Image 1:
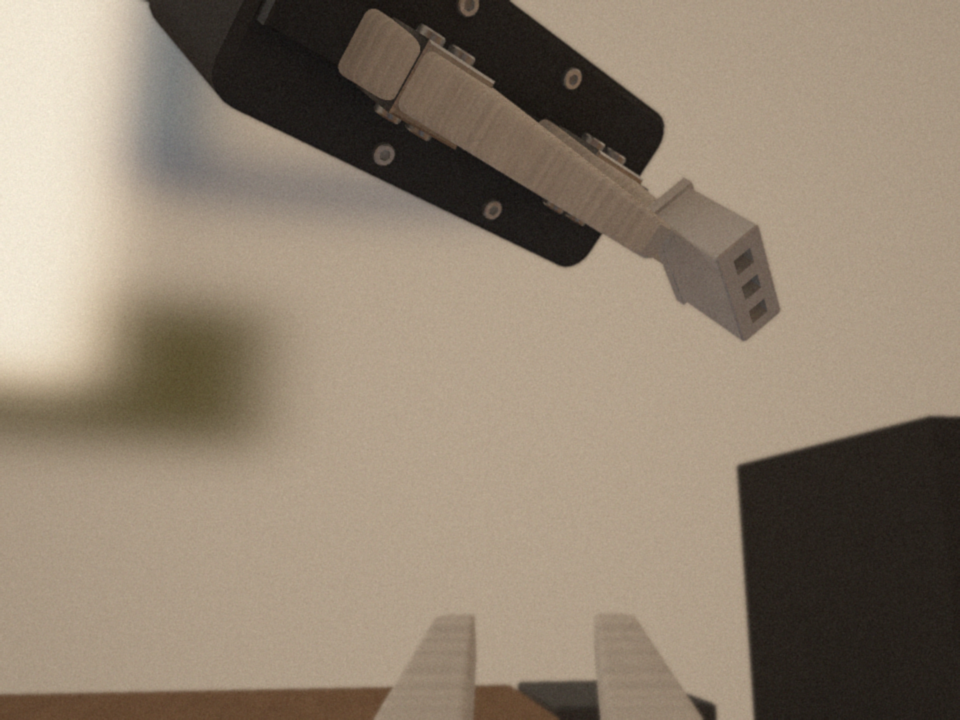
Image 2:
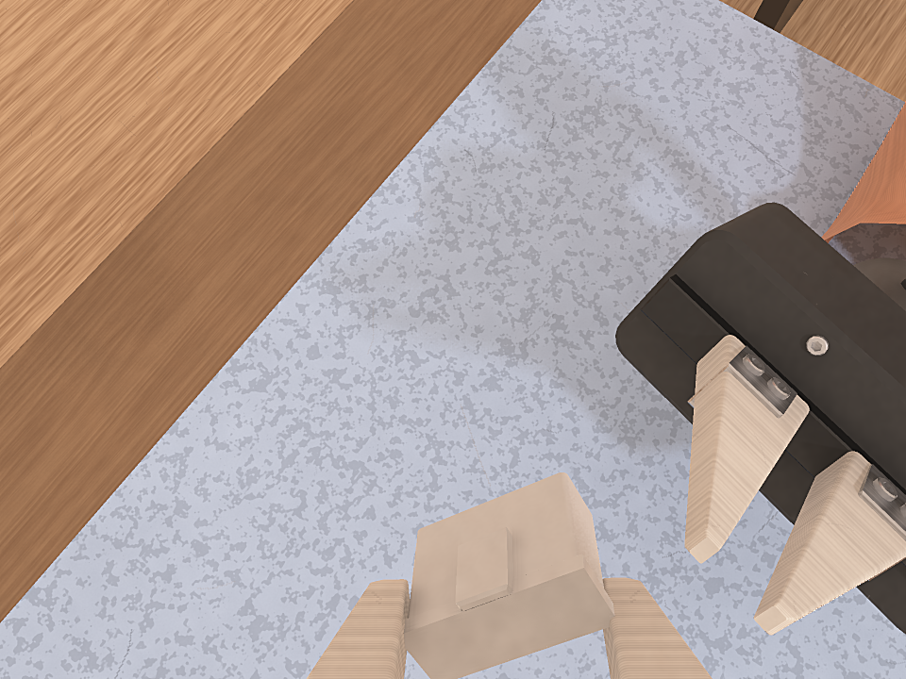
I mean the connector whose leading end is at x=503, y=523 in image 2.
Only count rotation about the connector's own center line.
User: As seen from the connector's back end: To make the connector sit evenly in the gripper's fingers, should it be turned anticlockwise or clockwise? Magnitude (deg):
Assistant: clockwise, 26°

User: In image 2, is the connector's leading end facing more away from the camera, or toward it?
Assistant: away
